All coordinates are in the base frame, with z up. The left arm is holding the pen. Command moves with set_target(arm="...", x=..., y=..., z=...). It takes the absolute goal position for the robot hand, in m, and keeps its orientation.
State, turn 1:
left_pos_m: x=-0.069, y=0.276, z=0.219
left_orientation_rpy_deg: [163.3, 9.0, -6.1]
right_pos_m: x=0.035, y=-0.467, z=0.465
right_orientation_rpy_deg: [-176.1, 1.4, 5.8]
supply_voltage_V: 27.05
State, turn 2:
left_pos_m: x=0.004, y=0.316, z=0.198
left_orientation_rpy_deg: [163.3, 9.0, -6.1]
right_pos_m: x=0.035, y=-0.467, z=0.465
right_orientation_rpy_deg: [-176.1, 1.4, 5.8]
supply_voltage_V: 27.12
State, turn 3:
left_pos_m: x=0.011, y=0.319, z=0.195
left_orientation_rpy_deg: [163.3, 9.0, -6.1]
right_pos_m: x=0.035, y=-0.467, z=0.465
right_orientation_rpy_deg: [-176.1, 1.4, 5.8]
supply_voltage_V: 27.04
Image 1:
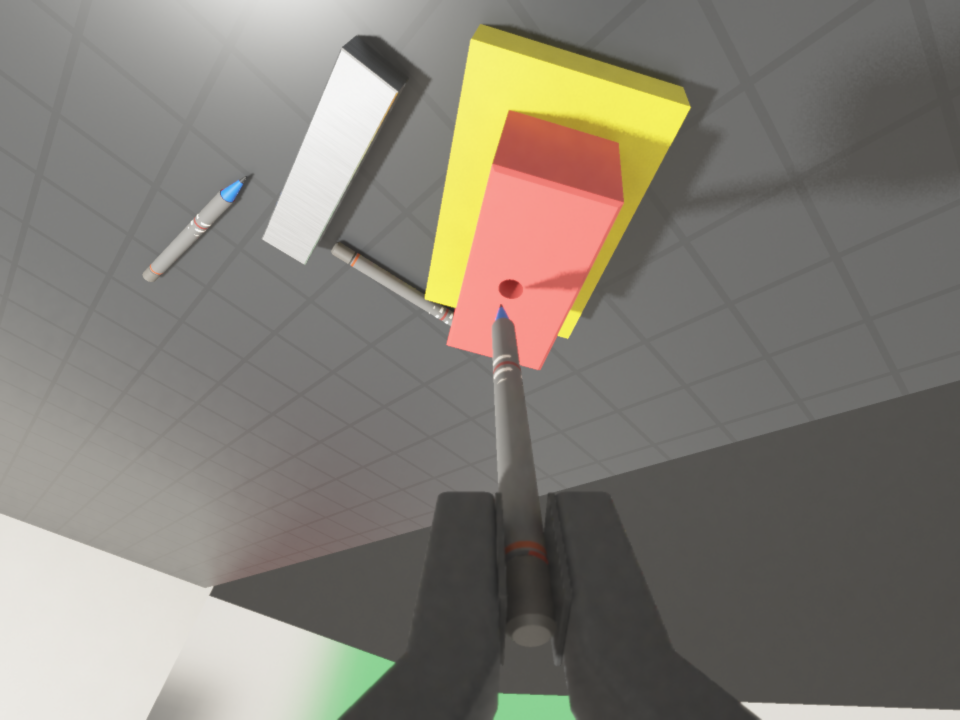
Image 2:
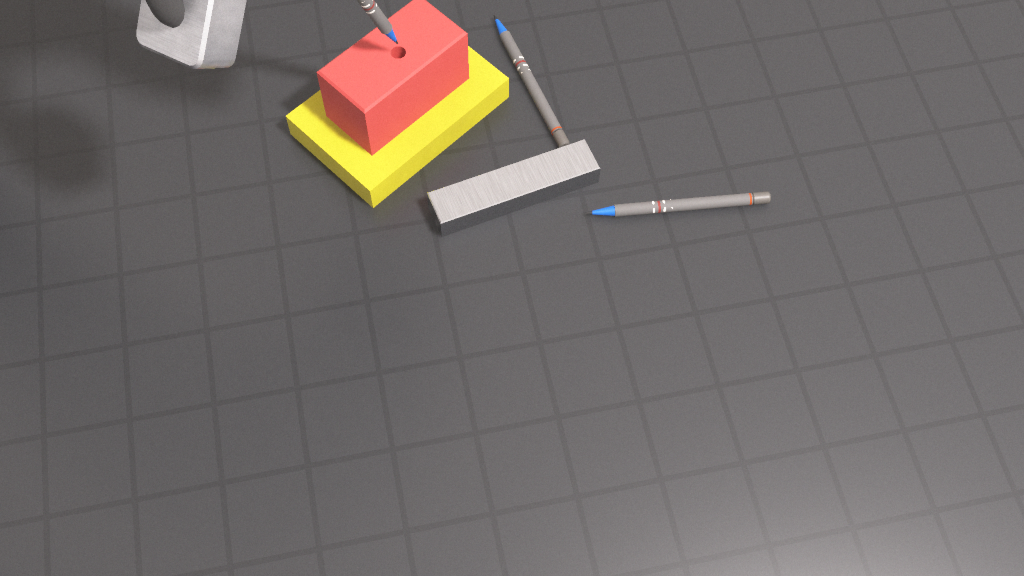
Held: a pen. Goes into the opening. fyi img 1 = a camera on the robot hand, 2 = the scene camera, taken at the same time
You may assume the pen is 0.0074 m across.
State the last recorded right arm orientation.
[-176.1, 1.4, 5.8]
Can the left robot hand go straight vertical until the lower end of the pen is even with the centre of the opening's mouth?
set_target(arm="left", x=0.011, y=0.319, z=0.184)
